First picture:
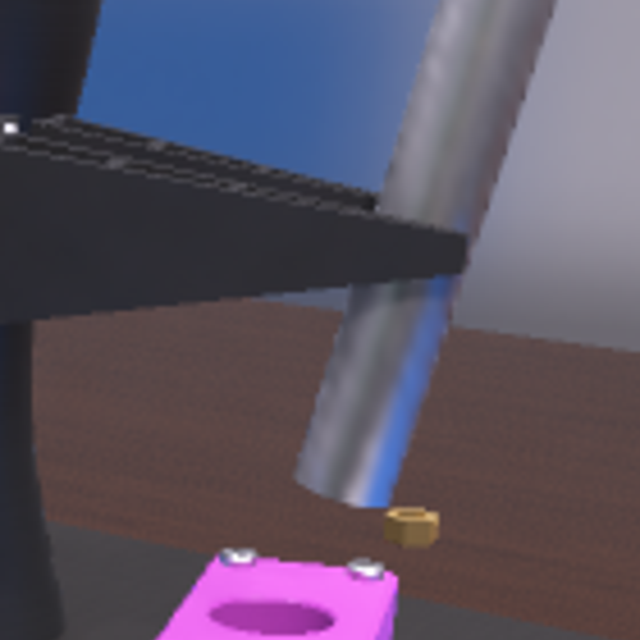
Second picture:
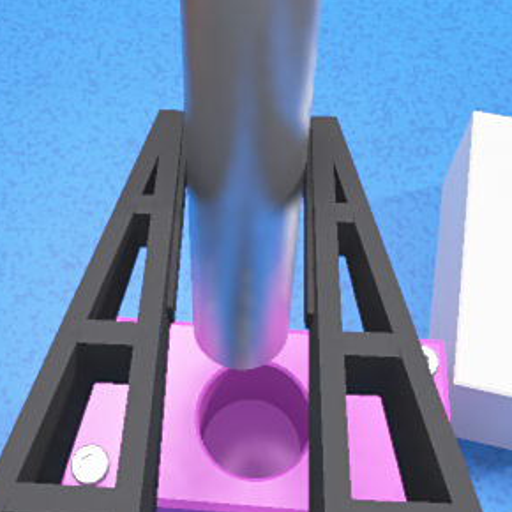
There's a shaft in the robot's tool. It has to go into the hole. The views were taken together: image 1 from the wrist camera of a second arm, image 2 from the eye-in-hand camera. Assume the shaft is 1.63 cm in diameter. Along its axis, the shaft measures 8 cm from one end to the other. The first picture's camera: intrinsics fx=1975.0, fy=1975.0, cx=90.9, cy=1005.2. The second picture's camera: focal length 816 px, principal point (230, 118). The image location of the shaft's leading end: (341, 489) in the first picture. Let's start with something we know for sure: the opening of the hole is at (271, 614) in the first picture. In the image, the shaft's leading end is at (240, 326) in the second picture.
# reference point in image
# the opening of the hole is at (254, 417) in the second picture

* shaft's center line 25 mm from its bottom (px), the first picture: (391, 334)
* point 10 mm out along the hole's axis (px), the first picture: (276, 555)
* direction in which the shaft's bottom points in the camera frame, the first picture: [-0.25, 0.83, 0.49]
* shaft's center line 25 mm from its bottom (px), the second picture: (243, 232)
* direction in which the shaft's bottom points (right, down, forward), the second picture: [-0.01, 0.73, 0.68]
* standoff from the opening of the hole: 21.0 mm
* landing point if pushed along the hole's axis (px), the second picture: (239, 366)
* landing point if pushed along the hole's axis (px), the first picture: (329, 614)
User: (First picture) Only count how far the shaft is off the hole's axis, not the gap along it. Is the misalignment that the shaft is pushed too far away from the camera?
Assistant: Yes
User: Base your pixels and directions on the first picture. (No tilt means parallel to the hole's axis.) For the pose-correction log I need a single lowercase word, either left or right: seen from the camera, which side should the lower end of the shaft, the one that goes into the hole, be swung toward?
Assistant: right
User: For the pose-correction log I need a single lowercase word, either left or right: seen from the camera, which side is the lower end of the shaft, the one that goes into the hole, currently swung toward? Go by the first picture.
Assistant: left
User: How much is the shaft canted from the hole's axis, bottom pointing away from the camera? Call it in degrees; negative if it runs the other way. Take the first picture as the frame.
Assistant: 1
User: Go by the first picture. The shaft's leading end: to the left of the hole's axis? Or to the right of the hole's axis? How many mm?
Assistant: 9.7 mm right
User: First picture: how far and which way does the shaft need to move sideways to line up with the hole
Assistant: 9.7 mm left
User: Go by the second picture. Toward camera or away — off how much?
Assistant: 9.3 mm away from the camera.
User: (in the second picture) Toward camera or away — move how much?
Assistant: 9.3 mm toward the camera.
